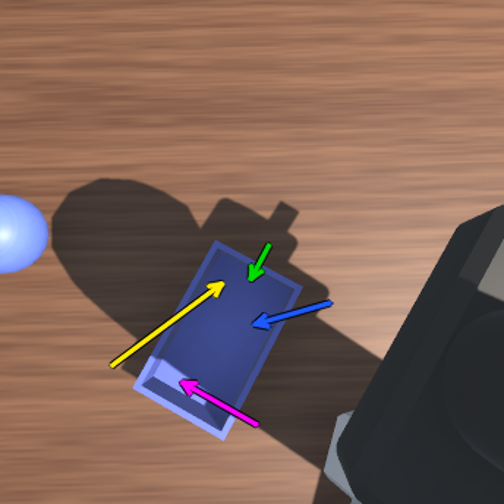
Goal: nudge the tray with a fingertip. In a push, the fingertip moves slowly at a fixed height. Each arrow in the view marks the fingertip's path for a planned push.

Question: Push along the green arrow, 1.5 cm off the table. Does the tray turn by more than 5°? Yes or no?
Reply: No
